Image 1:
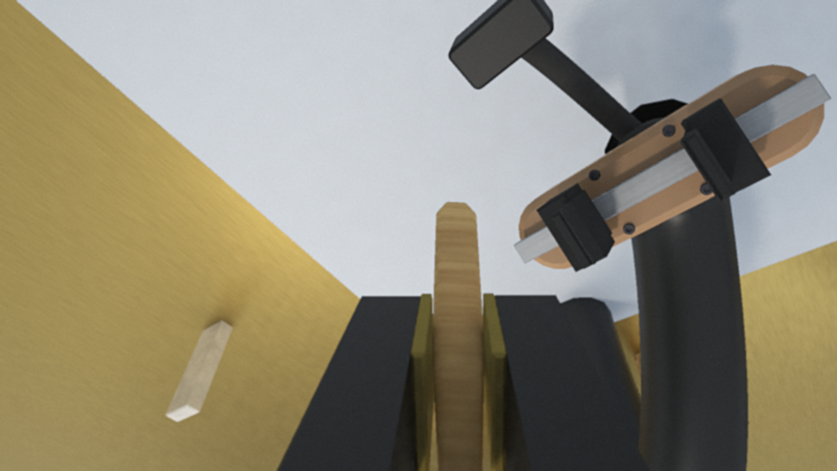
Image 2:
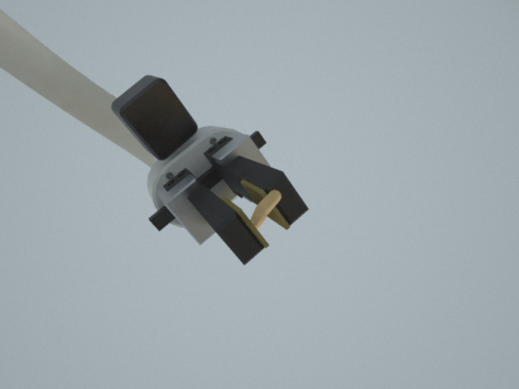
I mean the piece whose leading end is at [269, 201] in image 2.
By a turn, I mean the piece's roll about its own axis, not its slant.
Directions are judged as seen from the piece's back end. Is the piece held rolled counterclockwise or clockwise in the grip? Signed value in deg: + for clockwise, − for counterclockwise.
5
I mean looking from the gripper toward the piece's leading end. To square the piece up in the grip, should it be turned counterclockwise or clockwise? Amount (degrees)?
5 deg counterclockwise
